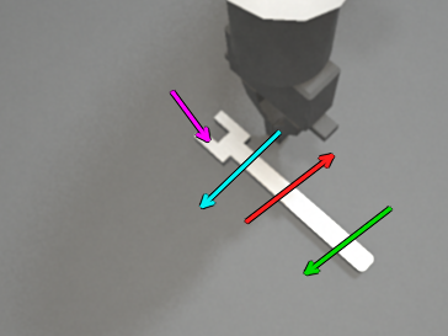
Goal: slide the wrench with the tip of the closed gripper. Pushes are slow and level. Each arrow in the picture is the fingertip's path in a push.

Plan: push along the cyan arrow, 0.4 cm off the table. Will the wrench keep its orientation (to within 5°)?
No.
